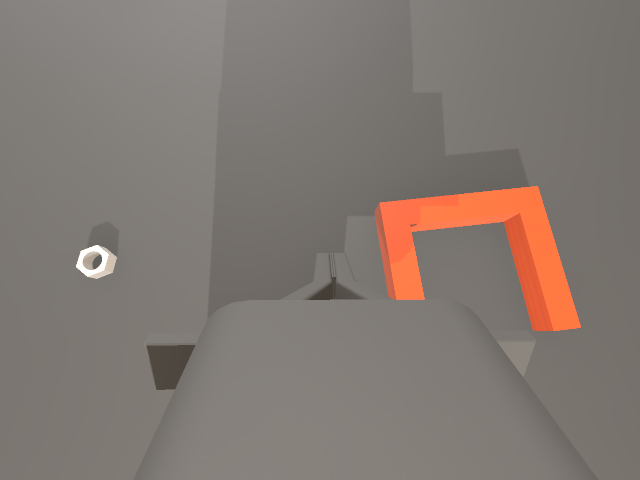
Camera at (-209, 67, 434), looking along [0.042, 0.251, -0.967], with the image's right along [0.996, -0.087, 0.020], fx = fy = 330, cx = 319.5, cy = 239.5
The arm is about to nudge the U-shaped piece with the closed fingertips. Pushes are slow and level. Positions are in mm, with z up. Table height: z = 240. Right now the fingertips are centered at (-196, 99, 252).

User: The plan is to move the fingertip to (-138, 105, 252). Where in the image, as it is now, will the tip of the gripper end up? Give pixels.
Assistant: (432, 246)

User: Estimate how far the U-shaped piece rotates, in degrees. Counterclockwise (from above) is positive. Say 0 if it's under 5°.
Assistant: 0
